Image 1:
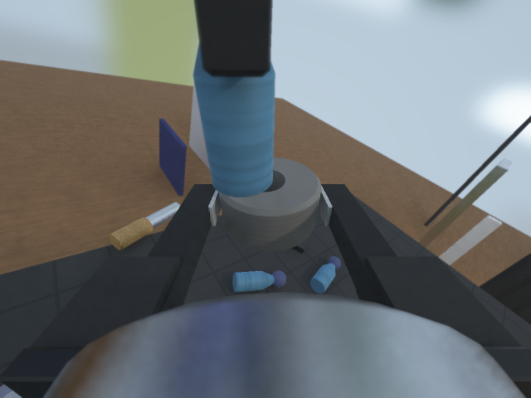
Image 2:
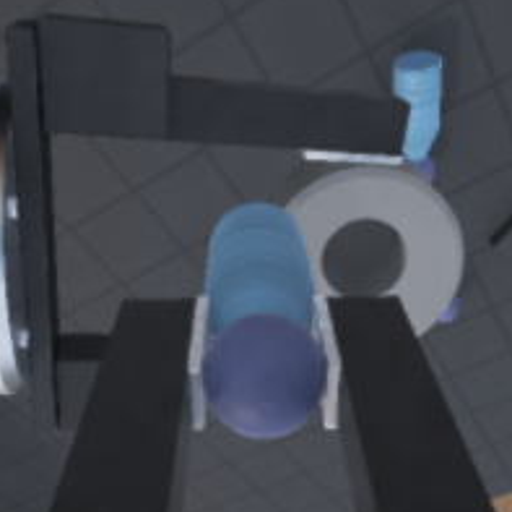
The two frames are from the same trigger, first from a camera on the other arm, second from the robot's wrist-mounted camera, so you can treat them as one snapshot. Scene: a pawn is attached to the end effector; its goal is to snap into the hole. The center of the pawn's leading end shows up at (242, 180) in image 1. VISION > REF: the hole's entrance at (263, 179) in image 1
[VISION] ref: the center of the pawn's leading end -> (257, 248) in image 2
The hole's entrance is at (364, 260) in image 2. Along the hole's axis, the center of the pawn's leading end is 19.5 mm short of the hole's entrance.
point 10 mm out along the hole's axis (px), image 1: (263, 163)
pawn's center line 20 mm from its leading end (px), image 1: (239, 129)
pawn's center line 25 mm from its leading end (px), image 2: (259, 289)
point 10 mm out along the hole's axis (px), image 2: (369, 274)
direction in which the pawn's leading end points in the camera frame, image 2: [-0.03, -0.49, 0.87]
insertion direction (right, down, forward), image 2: [-0.03, -0.49, 0.87]
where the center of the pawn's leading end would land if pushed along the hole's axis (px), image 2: (256, 222)
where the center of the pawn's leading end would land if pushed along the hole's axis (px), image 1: (245, 217)
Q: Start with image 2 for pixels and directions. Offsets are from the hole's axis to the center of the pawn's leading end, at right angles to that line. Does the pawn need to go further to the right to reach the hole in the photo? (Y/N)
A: Y
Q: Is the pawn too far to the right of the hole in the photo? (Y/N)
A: N
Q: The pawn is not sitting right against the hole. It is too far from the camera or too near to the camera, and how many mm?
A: Too near to the camera, by 19 mm.
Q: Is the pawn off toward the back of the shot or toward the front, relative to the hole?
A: Toward the front
